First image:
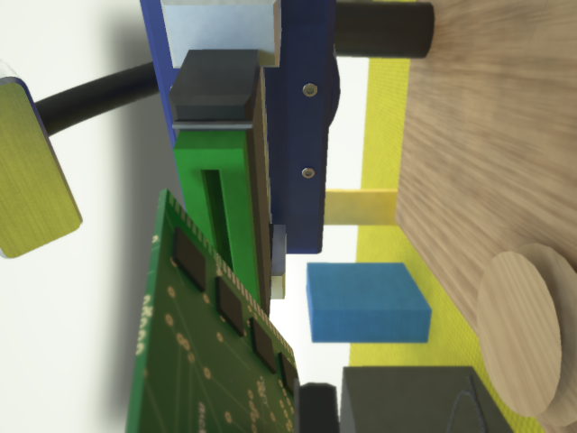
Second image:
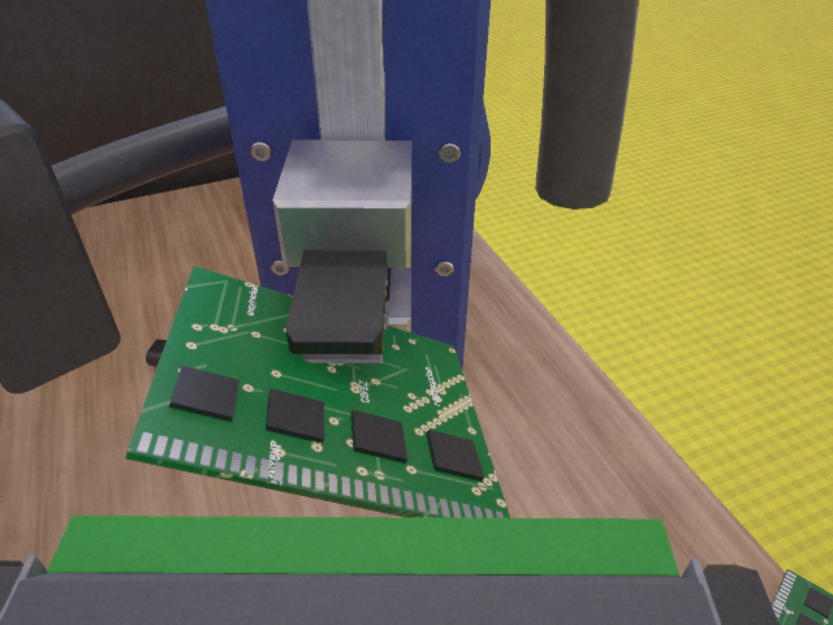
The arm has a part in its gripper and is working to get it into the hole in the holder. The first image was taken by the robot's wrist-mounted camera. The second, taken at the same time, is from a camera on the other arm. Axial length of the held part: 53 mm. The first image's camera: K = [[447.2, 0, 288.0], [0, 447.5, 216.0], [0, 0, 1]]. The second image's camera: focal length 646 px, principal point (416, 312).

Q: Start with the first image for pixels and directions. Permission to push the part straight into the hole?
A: Not yet. Swing the part's tail end 8° to the left and 10° away from the viewer, pivoting on its leading end. Twist it 25° clockwise, as seen from its tail end. Shift the part 0.31 cm to the left and 0.57 cm away from the viewer. Then slide it straight in.
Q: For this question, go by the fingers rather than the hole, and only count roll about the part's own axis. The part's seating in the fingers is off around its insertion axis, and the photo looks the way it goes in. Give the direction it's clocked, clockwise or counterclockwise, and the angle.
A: counterclockwise, 25°
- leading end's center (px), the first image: (236, 281)
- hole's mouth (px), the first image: (226, 266)
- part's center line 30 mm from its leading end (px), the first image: (248, 396)
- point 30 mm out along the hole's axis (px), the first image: (209, 376)
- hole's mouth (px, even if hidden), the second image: (369, 547)
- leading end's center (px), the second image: (338, 500)
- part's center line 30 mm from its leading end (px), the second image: (333, 375)
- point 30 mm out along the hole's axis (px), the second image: (380, 374)
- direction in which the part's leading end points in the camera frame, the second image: [0.13, 0.51, -0.85]
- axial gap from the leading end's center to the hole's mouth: 0.94 cm
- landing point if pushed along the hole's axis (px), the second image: (332, 563)
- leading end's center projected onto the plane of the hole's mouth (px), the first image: (240, 252)
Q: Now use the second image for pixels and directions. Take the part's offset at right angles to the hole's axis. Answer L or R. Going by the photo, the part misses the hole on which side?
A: L
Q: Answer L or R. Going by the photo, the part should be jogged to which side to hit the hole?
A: R
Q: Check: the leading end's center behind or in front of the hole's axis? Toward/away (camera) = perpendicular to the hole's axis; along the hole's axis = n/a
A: behind
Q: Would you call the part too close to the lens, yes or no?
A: No
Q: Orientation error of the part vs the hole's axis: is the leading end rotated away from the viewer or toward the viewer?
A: toward
